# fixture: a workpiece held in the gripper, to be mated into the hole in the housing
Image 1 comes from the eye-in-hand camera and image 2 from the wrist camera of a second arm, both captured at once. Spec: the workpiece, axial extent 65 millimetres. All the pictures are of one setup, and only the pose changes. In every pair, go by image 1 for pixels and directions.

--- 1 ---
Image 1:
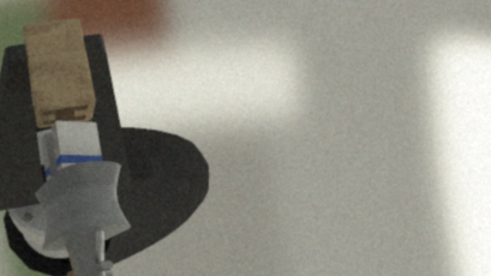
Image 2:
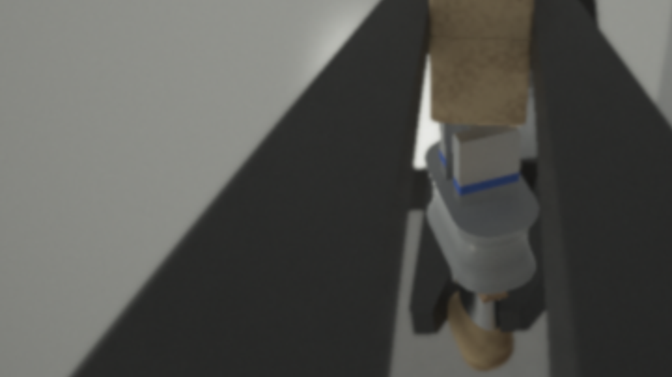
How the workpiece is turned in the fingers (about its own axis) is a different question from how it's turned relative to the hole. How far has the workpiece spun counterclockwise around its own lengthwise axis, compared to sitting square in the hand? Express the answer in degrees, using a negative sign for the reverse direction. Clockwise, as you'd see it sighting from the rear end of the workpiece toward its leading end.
-26
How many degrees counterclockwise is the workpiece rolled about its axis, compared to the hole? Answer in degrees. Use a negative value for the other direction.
-21
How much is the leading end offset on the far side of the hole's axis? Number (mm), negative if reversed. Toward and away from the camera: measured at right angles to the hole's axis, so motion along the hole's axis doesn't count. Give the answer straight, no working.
-2.0
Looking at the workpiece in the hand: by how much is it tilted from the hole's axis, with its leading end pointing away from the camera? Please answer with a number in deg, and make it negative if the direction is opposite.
5

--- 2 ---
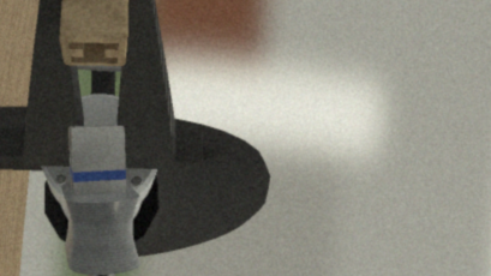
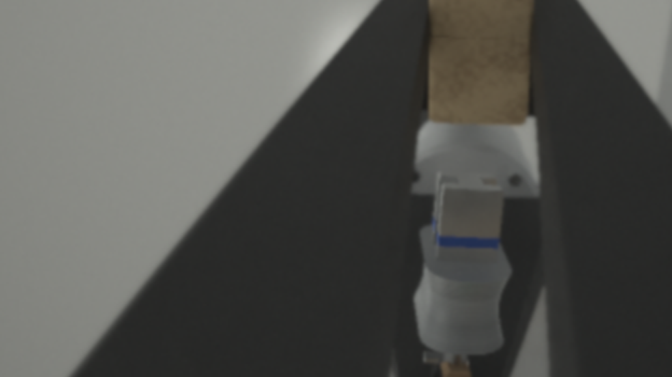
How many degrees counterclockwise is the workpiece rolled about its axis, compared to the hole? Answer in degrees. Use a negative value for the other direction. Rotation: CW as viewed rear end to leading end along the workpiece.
-8
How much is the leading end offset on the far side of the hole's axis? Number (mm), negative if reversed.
-5.5
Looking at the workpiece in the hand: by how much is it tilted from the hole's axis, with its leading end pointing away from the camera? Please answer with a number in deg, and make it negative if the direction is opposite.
-19

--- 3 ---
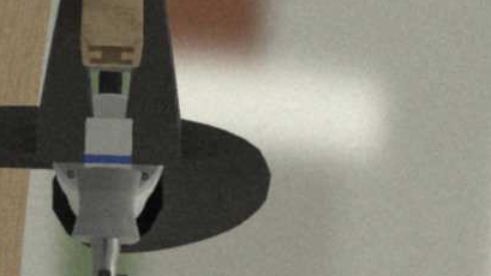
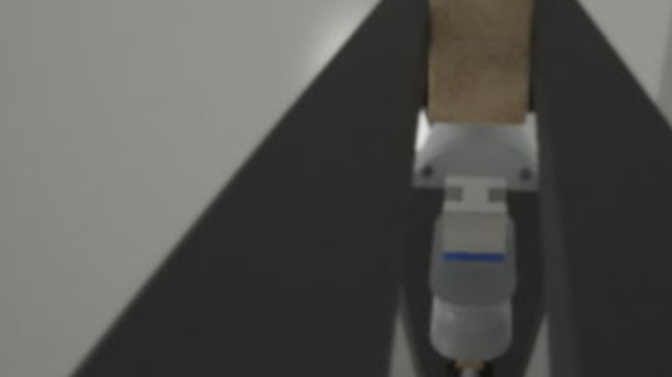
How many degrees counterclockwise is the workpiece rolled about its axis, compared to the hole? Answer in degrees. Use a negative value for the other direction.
0
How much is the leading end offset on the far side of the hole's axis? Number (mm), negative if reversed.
0.0
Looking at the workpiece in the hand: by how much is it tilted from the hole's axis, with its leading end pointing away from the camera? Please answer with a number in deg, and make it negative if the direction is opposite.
0

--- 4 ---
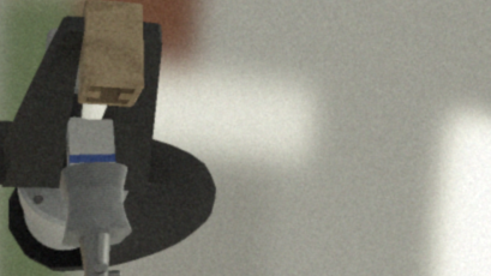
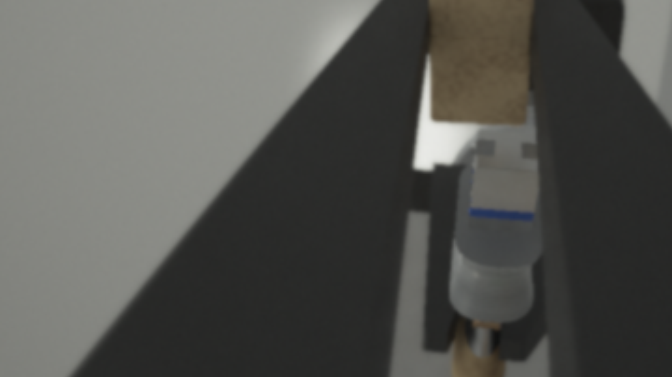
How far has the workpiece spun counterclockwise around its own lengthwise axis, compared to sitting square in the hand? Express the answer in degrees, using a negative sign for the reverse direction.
-7
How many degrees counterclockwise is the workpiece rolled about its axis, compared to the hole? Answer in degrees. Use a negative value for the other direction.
1
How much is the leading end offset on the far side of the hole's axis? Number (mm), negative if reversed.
-0.2
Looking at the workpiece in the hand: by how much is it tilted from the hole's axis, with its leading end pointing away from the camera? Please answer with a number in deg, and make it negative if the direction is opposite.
4

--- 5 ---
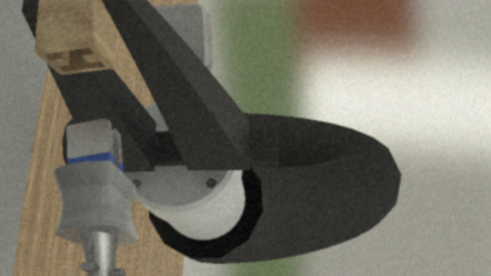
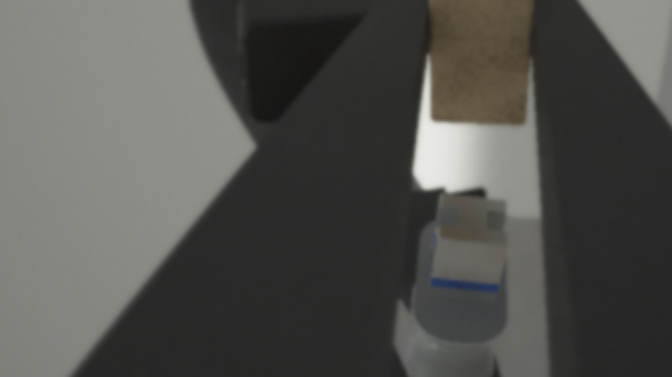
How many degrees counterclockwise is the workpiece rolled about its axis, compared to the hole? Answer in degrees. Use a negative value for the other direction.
-1
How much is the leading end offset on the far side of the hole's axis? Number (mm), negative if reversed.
12.1
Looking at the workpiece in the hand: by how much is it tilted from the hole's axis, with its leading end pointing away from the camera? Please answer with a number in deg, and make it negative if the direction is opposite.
7
